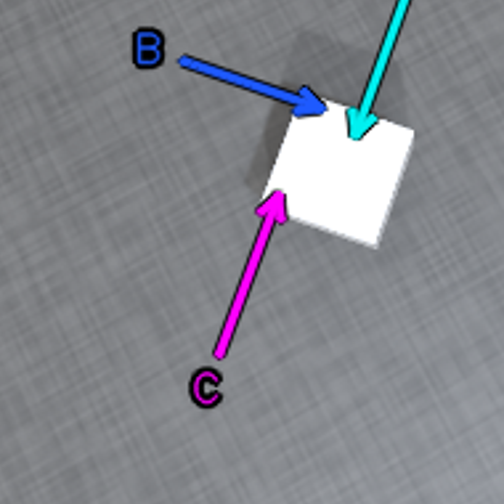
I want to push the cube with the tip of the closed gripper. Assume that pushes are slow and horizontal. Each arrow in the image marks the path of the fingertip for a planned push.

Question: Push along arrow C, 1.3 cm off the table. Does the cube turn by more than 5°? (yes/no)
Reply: yes

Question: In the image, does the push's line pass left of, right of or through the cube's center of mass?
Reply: Left of it

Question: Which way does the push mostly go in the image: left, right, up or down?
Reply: up
